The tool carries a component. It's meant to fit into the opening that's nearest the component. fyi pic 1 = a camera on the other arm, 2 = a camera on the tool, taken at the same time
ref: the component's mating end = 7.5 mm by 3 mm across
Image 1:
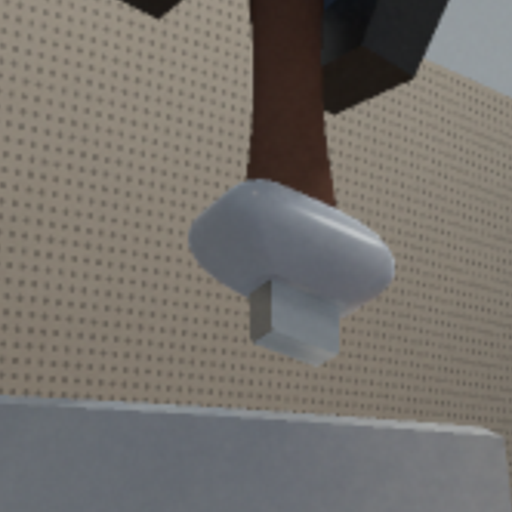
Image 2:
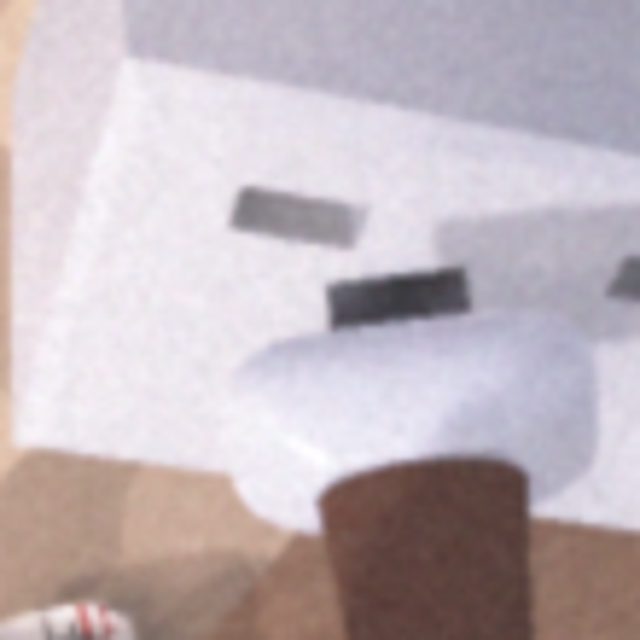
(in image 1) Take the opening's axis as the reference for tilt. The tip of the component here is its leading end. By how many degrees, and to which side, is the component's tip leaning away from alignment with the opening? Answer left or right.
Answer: 2 degrees, left

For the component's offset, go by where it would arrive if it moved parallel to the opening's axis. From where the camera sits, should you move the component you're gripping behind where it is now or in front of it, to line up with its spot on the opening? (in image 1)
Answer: Behind

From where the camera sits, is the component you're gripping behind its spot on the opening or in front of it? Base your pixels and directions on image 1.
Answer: In front

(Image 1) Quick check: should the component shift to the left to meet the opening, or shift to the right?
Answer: It should shift to the right.
